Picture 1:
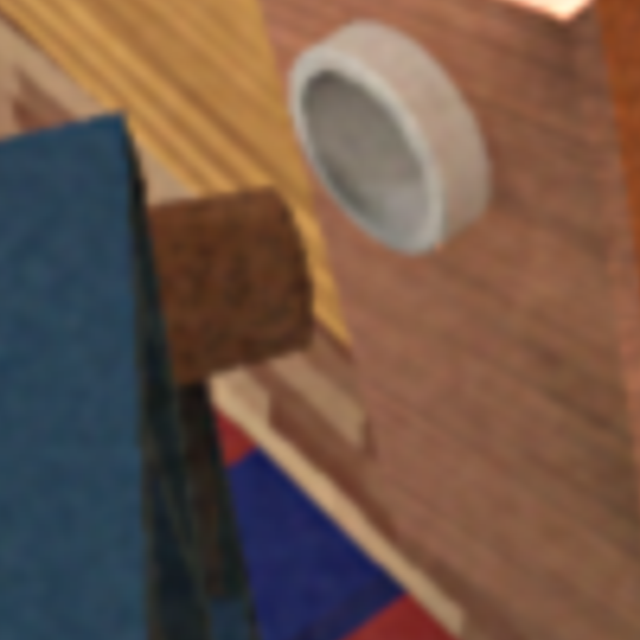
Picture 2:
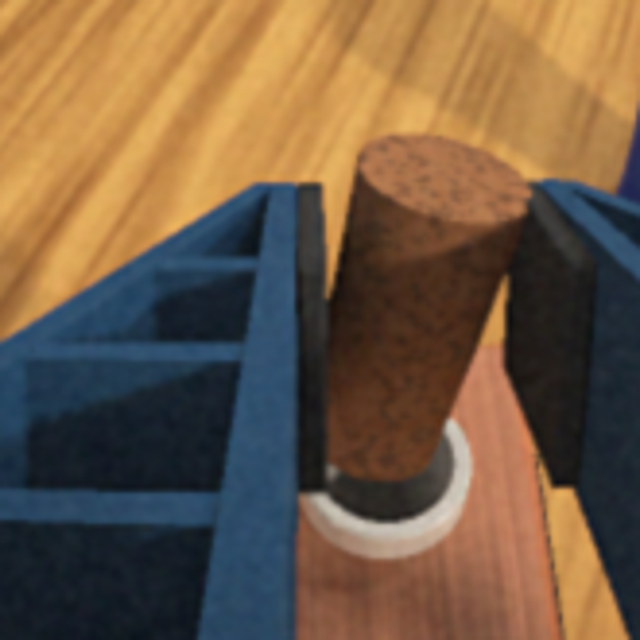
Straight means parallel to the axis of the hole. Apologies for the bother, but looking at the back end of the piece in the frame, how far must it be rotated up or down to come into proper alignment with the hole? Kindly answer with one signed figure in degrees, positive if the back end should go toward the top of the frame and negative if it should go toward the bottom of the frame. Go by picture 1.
-20°
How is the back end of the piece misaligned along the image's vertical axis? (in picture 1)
Tilted up
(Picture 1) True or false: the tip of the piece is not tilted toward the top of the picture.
True
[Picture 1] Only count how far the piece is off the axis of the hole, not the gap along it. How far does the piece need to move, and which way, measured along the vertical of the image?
3.7 mm toward the top
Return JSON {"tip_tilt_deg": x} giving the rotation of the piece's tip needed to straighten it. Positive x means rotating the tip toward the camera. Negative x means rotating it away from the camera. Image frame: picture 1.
{"tip_tilt_deg": -7}
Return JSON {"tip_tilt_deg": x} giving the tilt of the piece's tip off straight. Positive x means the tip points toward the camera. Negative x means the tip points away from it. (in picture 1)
{"tip_tilt_deg": 7}
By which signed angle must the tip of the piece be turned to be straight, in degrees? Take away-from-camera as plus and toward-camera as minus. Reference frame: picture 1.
+7°
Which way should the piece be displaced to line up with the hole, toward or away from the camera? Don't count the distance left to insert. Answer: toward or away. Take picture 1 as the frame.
away
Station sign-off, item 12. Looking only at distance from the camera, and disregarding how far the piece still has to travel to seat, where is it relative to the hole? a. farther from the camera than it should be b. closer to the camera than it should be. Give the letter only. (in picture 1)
b
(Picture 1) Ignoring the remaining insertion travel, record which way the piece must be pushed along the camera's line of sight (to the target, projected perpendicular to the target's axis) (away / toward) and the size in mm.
Away, 1.3 mm
